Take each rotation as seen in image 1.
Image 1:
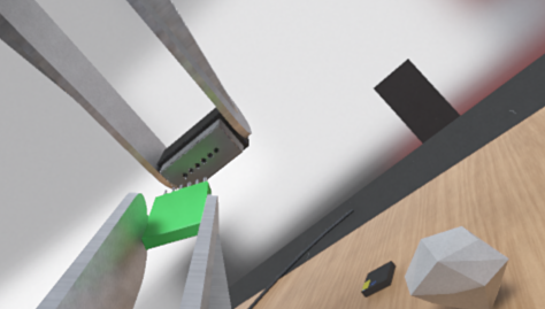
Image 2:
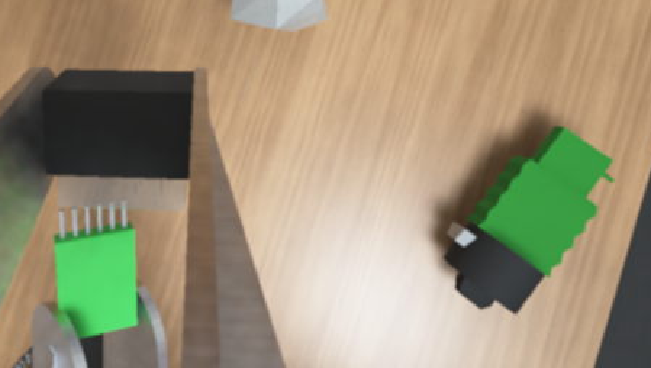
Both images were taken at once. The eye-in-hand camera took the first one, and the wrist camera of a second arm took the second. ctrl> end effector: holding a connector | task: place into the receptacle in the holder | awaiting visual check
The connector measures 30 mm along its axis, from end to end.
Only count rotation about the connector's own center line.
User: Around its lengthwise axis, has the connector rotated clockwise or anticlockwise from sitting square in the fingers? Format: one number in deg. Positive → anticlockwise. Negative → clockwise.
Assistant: 19
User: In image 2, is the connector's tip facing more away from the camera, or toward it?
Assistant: toward
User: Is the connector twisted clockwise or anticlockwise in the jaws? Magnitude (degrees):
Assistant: 19° anticlockwise
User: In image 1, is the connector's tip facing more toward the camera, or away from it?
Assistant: away
